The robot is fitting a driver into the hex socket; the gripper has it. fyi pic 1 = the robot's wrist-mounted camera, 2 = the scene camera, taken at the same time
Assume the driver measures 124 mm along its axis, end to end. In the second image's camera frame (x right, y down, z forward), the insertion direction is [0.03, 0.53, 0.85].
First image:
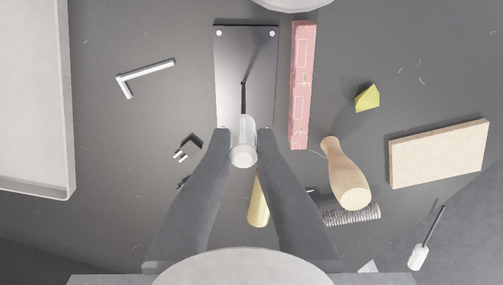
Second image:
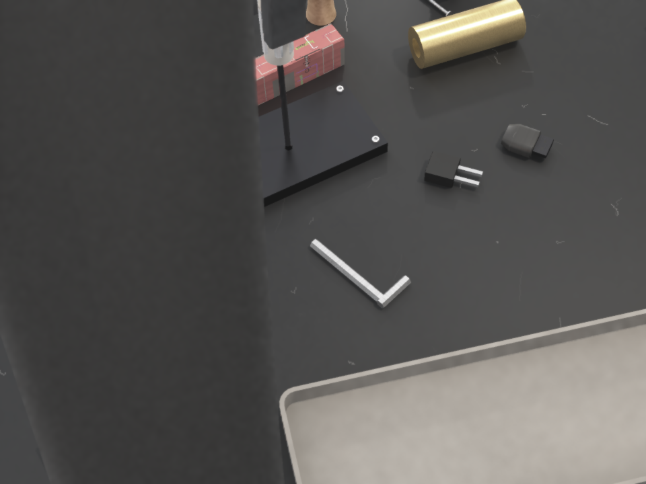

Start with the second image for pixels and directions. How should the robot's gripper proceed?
It's lined up and straight, so guide it straight in.
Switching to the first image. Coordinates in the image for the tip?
(243, 84)
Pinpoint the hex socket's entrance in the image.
(243, 83)
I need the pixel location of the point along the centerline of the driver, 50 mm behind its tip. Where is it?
(243, 106)
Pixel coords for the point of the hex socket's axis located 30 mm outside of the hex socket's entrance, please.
(243, 95)
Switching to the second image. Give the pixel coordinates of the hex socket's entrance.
(288, 147)
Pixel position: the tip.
(288, 144)
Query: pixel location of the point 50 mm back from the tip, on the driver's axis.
(282, 91)
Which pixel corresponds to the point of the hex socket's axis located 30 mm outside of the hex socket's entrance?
(285, 116)
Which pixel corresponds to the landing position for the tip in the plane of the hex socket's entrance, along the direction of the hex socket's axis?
(288, 146)
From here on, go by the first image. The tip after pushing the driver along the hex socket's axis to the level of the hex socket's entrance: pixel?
(243, 83)
